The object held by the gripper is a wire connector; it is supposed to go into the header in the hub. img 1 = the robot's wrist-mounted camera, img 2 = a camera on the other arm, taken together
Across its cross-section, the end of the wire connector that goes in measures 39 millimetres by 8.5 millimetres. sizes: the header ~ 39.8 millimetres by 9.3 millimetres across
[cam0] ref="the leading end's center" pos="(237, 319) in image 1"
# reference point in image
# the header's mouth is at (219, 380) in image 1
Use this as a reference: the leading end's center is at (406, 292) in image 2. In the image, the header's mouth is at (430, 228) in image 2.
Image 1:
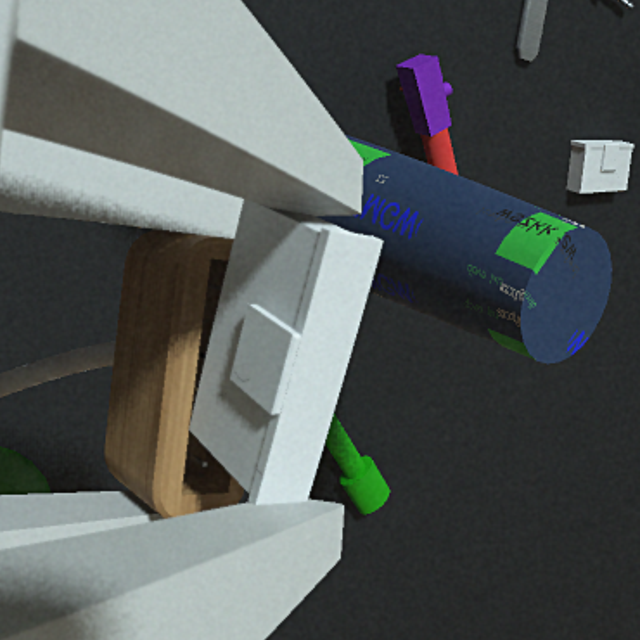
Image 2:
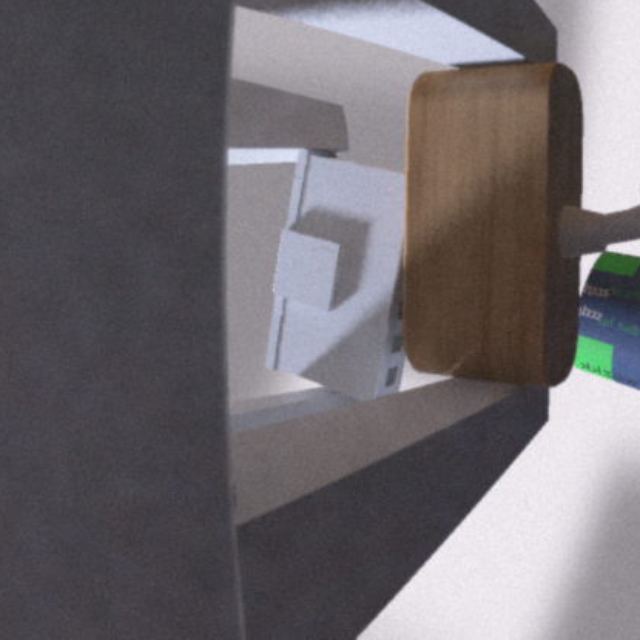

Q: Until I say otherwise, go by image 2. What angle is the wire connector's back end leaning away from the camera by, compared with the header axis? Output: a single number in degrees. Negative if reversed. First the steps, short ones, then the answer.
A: Leading end at (406, 292)
20 mm back along its center line: (313, 264)
If it were straight, that would be at (311, 286)
The difference has a component of 1.0 px nearer to the camera
At about 3.29 px/mm, that's 1.0 / 3.29 = 0.3 mm
Its back end leans asin(0.3 / 20) = 1° that way, so its leading end points further from the camera
Answer: -1
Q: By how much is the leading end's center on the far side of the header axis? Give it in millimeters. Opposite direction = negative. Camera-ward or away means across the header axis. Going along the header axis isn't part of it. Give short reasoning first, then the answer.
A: Image 2: leading end at (406, 292), header at (430, 228)
Image 1: leading end at (237, 319), header at (219, 380)
Let g be the gap along the axis, d the offset away from image 2's camera, and s the offset downward in image 2
s ≈ 10.9 mm
In image 2 it looks 3.6 mm out along the axis: 0.88 g - 0.47 d + 0.02 s = 3.6
In image 1 it looks -1.3 mm out along the axis: 0.52 g + 0.79 d - 0.32 s = -1.3
Solving: g = 3.9 mm, d = 0.2 mm
Answer: 0.2
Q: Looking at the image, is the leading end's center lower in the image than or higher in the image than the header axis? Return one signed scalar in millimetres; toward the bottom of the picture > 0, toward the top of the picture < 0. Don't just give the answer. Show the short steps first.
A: Leading end at (406, 292), header at (430, 228)
Gap along the axis ≈ 3.9 mm
Pushed straight in, it lands at (427, 294)
Its miss has a component of 65.9 px toward the bottom of the picture
Scale that way ≈ 6.05 px/mm
Offset = 65.9 / 6.05 = 10.9 mm
Answer: 10.9
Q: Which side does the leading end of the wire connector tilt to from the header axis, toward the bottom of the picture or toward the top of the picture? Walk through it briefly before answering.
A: Leading end at (406, 292)
20 mm back along its center line: (313, 264)
If it were straight, that would be at (311, 286)
The difference has a component of 21.5 px toward the top of the picture
At about 5.52 px/mm, that's 21.5 / 5.52 = 3.9 mm
Its back end leans asin(3.9 / 20) = 11° that way, so its leading end points toward the bottom of the picture
Answer: down
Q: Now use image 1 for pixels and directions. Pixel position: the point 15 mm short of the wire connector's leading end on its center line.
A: (284, 353)
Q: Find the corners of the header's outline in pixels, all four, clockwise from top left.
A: (210, 258), (259, 264), (228, 493), (181, 495)
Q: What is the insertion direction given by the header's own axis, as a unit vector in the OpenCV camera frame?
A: [-0.52, -0.22, 0.82]
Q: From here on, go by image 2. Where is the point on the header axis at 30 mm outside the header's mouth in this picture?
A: (287, 225)
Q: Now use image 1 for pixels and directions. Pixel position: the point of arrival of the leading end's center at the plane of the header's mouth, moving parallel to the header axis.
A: (225, 315)
